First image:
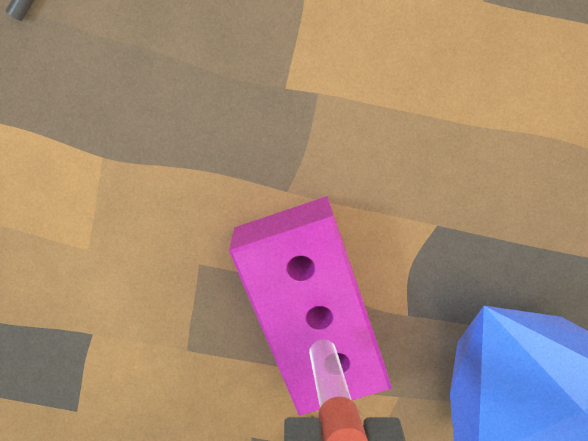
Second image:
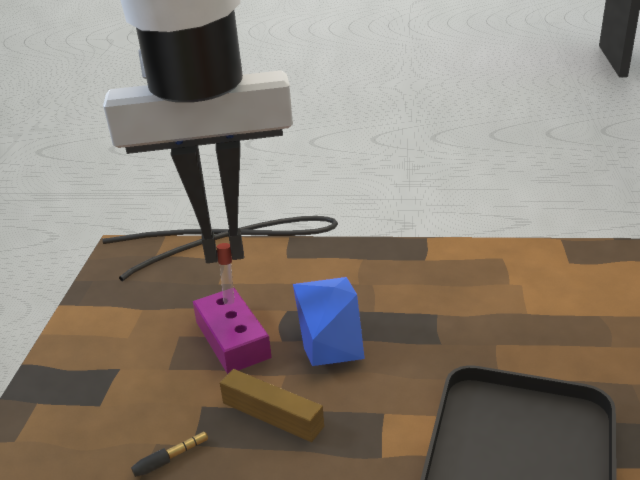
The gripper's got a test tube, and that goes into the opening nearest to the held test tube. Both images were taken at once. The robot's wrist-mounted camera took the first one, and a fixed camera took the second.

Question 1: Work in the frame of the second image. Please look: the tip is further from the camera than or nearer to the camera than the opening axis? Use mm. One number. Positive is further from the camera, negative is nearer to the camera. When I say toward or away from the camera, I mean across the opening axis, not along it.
-3.2
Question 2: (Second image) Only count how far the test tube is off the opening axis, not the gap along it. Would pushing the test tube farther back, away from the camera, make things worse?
No
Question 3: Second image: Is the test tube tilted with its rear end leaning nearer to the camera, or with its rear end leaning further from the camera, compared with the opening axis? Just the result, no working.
Further
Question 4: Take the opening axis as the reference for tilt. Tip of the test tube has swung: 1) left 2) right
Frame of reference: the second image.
1
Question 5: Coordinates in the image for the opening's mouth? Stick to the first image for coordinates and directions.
[319, 318]
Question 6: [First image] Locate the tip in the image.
[322, 350]
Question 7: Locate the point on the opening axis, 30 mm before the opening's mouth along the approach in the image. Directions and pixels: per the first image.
[326, 369]
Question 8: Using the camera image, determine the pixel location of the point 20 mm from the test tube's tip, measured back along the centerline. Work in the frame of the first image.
[330, 382]
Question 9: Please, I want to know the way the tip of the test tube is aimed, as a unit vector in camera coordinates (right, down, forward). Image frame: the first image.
[-0.05, -0.23, 0.97]
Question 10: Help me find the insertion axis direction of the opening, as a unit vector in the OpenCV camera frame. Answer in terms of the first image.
[-0.01, -0.34, 0.94]
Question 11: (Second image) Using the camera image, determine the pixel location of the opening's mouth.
[231, 314]
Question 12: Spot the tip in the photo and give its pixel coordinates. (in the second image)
[229, 302]
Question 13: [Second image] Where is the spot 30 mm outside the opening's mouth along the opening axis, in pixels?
[226, 284]
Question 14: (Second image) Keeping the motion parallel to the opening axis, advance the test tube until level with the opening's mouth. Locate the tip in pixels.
[231, 317]
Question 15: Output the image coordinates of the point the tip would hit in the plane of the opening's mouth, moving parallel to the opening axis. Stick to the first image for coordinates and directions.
[319, 326]
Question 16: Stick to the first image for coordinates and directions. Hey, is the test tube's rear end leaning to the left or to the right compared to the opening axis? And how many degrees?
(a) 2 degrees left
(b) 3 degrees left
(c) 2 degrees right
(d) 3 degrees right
d
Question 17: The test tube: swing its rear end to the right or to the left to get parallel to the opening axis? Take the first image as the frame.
Left
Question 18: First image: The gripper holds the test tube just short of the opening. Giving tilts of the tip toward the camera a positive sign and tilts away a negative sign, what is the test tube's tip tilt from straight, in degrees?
-6°
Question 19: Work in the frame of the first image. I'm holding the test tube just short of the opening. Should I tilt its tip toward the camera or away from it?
Toward the camera.
